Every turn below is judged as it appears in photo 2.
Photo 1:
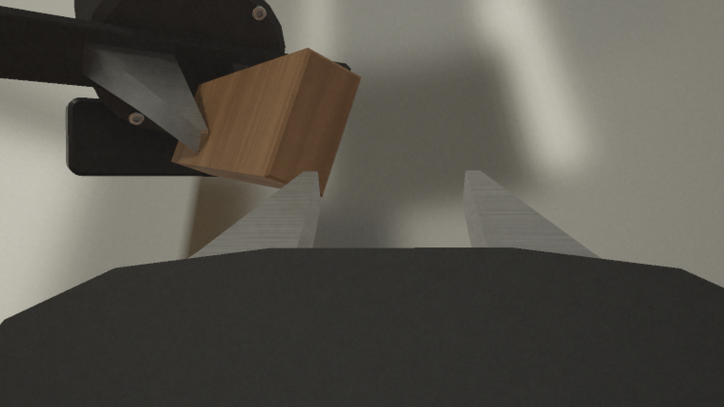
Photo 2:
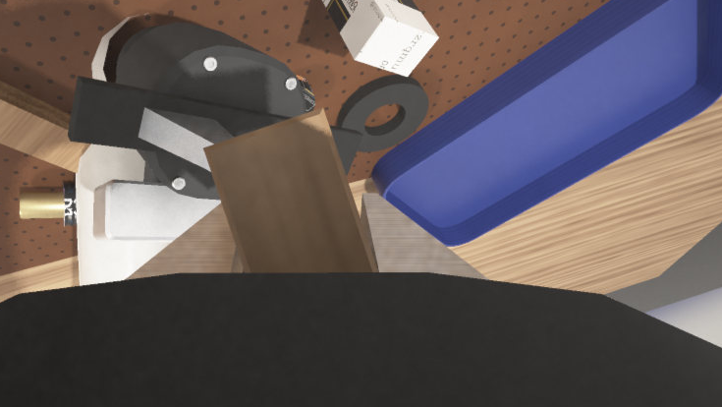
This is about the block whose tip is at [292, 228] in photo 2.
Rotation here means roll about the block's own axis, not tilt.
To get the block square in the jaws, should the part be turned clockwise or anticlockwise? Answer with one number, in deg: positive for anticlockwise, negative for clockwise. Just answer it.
-18.3
